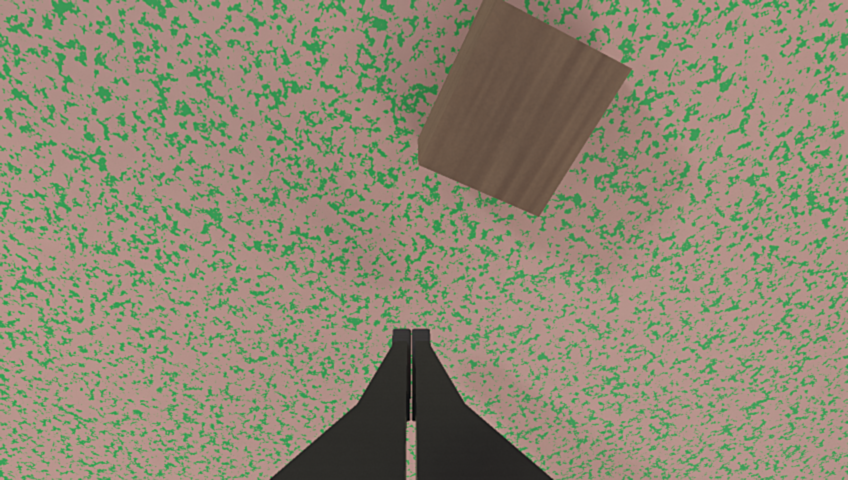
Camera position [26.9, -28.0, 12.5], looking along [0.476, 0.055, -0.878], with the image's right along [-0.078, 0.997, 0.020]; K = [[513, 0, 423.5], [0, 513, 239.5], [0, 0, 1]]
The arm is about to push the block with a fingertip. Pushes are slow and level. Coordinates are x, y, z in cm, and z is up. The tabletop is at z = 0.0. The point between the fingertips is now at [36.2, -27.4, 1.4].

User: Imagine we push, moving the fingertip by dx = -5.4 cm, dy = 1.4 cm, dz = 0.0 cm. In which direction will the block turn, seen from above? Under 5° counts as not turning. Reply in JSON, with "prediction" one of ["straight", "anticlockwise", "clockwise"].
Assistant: {"prediction": "straight"}

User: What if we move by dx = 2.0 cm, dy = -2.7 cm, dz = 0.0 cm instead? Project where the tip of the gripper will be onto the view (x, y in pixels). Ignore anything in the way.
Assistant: [314, 390]

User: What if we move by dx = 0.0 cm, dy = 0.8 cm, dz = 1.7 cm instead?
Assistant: [443, 387]

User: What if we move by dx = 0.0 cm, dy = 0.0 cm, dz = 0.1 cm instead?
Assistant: [411, 344]
